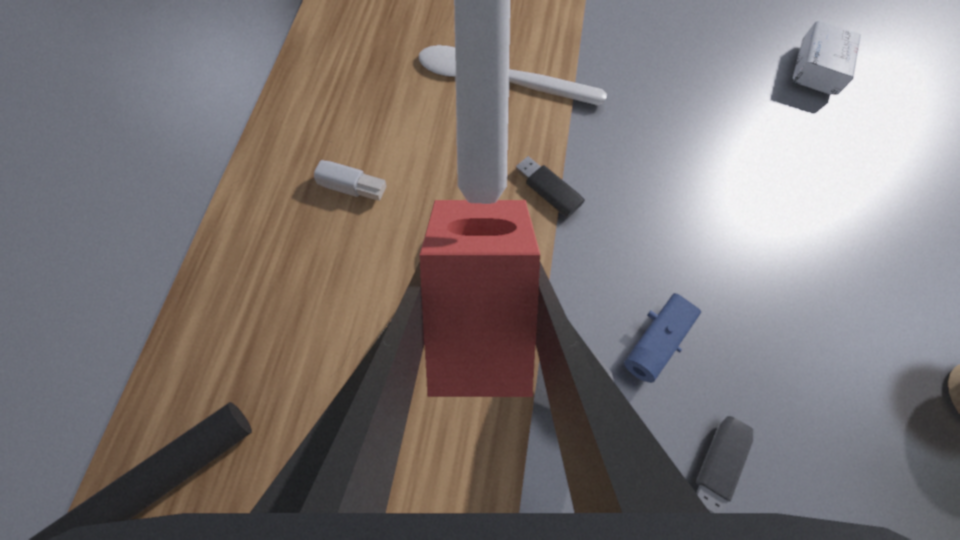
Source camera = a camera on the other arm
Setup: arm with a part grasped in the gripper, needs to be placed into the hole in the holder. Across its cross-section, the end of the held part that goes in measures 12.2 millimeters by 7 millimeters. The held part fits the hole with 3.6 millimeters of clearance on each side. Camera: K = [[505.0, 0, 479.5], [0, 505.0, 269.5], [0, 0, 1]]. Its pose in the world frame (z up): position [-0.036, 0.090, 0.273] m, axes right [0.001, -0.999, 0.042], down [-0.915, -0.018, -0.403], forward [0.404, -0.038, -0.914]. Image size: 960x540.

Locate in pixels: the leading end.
(481, 201)
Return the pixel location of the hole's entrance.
(481, 226)
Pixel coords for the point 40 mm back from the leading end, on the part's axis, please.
(482, 25)
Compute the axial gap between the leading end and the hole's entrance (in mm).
10.0 mm
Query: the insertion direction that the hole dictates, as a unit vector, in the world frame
[-0.66, -0.03, -0.75]
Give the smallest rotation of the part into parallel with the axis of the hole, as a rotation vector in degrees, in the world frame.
[0, -3, 0]
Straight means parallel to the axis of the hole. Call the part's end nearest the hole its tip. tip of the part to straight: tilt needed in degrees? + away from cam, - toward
+3°
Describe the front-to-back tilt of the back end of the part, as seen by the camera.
Leaning away from the camera
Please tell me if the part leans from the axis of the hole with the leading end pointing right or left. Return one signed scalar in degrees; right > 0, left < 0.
0
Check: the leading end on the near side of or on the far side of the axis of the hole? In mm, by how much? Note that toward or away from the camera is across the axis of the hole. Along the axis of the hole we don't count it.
Near side, 9.0 mm
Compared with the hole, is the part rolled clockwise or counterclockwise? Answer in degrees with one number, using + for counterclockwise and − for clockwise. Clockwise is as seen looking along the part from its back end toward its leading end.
-4
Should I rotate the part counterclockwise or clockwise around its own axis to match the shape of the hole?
Counterclockwise
